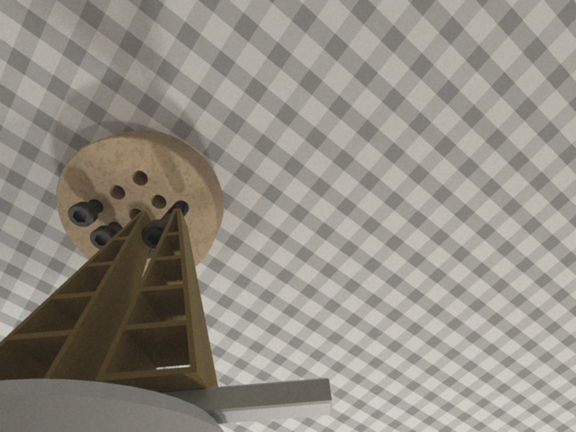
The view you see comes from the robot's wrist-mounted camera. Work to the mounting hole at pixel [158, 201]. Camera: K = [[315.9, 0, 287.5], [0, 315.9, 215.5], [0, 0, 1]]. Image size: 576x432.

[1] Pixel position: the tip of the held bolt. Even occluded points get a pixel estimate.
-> (181, 207)
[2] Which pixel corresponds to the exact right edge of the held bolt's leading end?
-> (189, 206)
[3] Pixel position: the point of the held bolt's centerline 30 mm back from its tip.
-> (161, 231)
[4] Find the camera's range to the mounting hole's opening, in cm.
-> 18.7 cm
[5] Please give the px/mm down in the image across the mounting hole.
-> 1.7
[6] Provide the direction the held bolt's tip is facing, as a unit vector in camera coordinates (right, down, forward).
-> [-0.02, -0.38, 0.93]
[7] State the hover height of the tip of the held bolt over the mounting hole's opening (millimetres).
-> 7.8 mm
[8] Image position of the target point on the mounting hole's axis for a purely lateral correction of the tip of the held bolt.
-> (153, 206)
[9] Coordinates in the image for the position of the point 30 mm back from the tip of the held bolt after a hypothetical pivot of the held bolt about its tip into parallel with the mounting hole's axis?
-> (161, 231)
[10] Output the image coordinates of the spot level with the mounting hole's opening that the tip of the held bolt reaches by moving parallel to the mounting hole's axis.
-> (185, 201)
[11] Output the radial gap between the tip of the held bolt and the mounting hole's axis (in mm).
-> 14.7 mm
